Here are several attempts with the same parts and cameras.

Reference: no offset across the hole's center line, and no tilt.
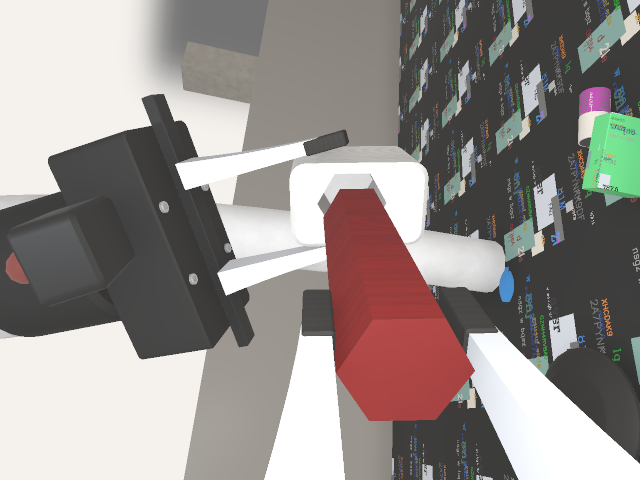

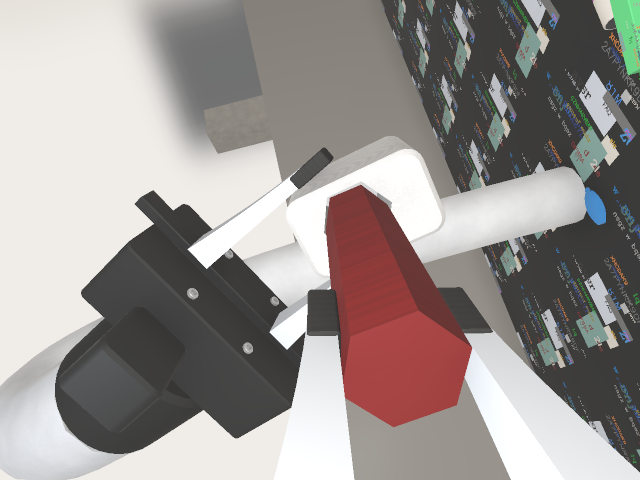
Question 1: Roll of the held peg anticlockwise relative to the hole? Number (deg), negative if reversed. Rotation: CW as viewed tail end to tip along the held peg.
-2.5
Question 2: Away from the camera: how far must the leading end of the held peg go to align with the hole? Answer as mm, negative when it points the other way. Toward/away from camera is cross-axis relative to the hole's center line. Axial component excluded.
2.0
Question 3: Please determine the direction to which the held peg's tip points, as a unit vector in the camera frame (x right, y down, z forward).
[-0.01, -0.35, 0.94]

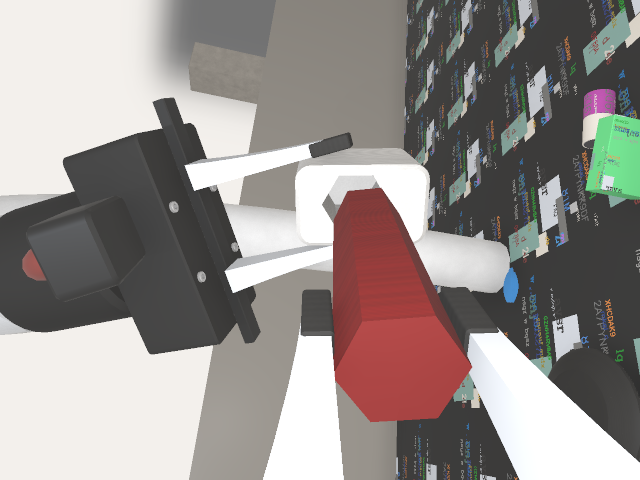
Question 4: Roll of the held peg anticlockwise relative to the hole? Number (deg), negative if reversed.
5.5
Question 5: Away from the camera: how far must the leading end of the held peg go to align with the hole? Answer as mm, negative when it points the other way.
0.9
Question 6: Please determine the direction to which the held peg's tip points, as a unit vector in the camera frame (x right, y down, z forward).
[0.03, -0.35, 0.94]

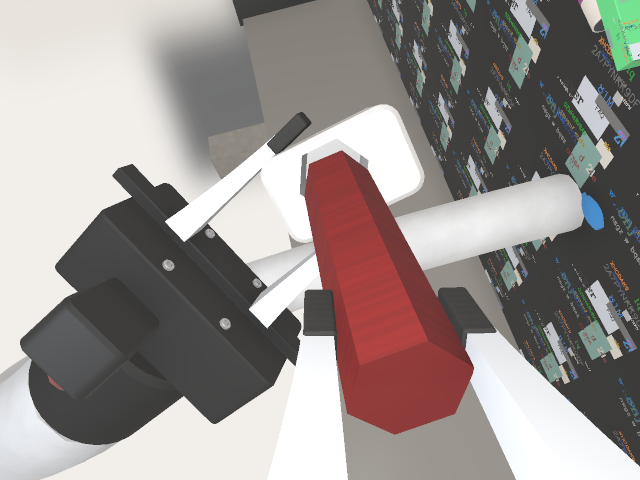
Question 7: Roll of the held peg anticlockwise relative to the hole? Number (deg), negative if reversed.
-3.7
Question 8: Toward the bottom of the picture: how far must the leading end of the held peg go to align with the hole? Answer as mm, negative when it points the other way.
-1.0
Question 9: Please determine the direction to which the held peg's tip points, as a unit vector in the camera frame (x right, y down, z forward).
[-0.11, -0.52, 0.85]

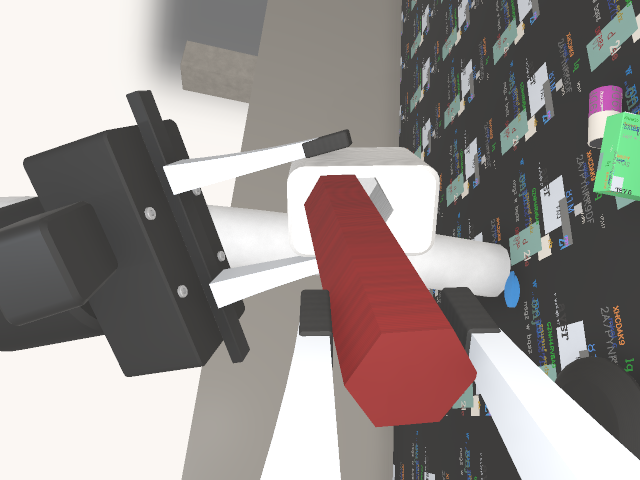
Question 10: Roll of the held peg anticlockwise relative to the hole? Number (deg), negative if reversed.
0.1
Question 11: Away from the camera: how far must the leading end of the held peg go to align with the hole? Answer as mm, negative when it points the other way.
5.0
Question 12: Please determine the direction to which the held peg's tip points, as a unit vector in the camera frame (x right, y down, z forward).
[-0.11, -0.42, 0.90]

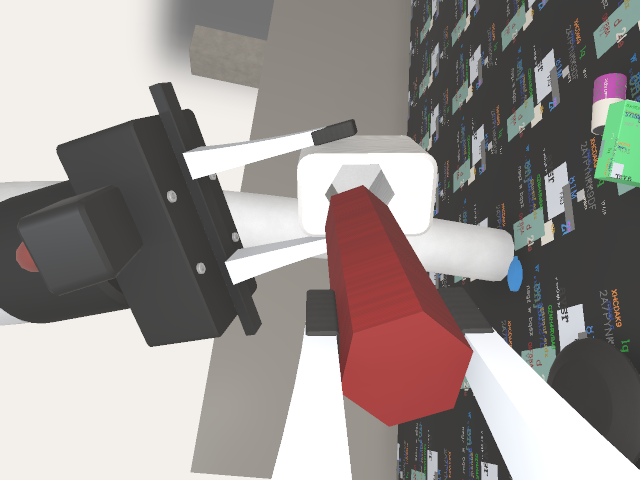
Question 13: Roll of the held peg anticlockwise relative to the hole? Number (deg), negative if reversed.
19.1
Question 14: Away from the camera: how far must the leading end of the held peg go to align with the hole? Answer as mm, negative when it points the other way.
-2.2
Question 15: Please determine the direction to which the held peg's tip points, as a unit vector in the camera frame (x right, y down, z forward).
[-0.01, -0.35, 0.94]
